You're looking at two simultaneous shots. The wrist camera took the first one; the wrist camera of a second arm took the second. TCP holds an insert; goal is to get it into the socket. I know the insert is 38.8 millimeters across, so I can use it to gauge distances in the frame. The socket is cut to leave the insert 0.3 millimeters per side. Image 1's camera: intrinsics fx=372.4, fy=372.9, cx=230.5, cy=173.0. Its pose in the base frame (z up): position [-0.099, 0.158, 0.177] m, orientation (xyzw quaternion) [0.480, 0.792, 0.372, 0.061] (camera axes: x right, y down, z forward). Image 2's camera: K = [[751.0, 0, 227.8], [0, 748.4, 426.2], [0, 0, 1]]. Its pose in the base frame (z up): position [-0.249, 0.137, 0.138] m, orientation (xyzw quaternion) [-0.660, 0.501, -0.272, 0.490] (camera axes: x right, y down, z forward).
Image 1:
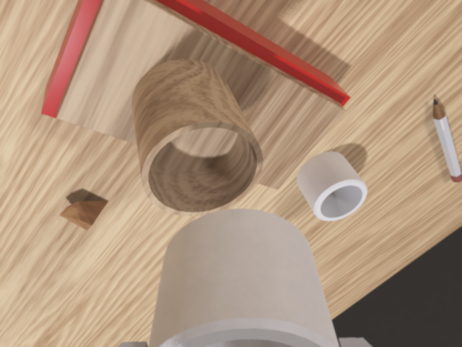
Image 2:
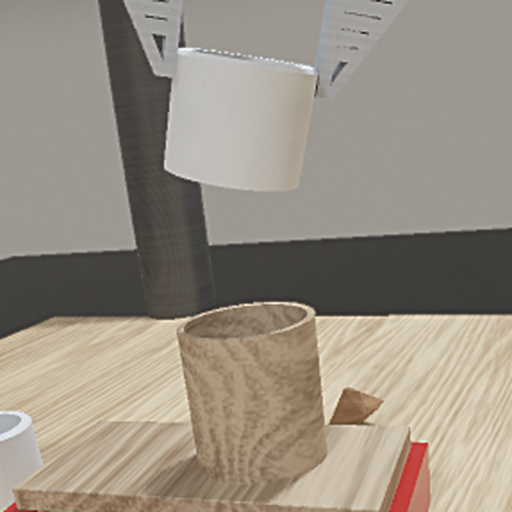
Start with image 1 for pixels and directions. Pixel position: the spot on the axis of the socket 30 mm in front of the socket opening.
(225, 238)
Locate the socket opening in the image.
(204, 173)
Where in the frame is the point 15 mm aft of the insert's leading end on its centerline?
(240, 316)
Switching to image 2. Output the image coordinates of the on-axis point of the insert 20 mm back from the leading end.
(241, 100)
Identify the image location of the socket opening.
(245, 320)
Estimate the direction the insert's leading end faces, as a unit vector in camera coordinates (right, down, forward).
[-0.14, 0.87, 0.47]
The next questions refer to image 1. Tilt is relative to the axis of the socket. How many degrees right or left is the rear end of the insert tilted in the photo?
11.5° left.
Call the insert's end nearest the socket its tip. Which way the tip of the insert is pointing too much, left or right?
It points too much to the right.
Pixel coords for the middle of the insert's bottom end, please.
(238, 267)
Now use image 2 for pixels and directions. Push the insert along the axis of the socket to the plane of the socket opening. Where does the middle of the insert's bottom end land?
(250, 323)
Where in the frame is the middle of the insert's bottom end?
(231, 175)
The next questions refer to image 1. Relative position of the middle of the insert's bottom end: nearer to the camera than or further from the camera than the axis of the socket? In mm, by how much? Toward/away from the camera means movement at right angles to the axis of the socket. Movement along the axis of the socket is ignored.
5.7 mm nearer
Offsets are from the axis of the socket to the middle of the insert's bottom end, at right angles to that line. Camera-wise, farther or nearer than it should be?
Nearer
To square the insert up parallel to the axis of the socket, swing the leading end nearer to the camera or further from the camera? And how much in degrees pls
12.0° nearer
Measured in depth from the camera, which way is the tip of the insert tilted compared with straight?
Away from the camera
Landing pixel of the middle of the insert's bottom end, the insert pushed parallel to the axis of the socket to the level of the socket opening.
(203, 161)
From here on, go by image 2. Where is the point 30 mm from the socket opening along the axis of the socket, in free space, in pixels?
(232, 223)
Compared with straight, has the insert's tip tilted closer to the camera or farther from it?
Farther from the camera.
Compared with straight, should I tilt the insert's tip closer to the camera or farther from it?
Closer to the camera.
